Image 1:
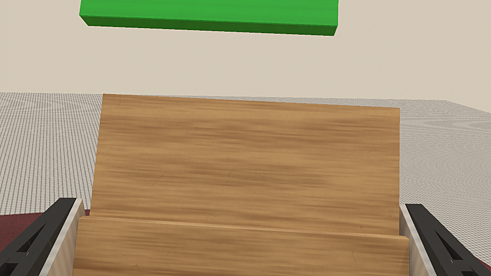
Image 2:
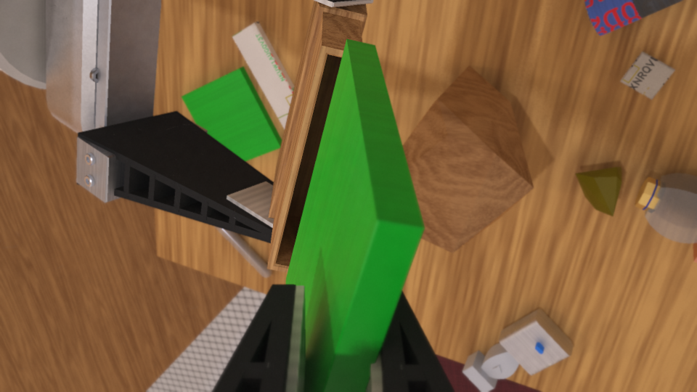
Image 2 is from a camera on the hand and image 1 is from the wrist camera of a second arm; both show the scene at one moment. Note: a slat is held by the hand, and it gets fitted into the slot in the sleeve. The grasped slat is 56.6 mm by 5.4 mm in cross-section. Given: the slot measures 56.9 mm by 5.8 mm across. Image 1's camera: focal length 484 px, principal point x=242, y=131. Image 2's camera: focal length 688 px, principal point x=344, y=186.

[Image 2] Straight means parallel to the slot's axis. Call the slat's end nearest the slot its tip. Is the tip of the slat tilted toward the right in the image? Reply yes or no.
no

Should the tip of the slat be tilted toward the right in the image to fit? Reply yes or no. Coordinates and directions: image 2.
yes

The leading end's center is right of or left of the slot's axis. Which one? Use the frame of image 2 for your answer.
Right

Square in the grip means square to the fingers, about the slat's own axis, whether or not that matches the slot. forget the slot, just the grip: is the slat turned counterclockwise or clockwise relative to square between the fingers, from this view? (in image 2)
clockwise

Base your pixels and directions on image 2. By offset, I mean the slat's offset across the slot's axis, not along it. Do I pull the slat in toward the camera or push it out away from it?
Push it out away from the camera, 9.9 mm.

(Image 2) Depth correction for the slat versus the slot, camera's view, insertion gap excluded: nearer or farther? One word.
farther

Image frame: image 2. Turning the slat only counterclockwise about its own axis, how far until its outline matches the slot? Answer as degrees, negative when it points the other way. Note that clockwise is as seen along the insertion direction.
0

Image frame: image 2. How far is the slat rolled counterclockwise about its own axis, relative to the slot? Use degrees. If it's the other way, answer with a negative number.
0

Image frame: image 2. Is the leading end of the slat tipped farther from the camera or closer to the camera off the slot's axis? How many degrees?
0°

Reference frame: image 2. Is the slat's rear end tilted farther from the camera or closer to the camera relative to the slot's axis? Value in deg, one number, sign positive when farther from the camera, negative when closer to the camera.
0
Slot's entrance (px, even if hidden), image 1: x=249, y=105
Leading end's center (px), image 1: x=208, y=26
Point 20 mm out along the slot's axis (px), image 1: x=254, y=16
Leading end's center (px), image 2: x=326, y=172
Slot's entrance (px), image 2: x=311, y=171
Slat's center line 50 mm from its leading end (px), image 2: x=336, y=347
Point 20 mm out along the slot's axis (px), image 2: x=308, y=218
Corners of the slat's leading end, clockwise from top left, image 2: x=346, y=38, x=375, y=44, x=309, y=281, x=285, y=278
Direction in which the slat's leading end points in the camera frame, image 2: [-0.05, -0.51, 0.86]
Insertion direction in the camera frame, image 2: [-0.01, -0.51, 0.86]
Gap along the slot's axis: 17.9 mm
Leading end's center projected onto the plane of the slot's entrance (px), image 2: x=327, y=133
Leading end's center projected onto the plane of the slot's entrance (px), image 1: x=202, y=104
